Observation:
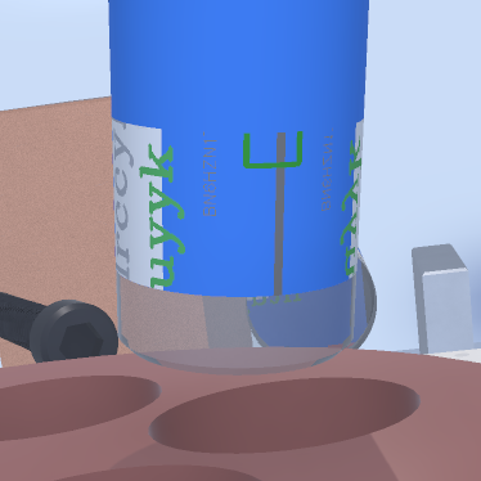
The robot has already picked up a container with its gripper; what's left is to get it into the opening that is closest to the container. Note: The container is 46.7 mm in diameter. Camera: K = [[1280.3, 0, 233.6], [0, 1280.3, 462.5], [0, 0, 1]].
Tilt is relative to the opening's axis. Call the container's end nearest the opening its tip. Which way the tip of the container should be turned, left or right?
It should be turned to the right.

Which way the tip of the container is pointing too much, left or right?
It points too much to the left.

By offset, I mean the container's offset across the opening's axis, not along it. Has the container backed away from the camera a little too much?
Yes

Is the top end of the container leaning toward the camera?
Yes

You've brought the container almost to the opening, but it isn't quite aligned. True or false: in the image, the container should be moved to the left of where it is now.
False
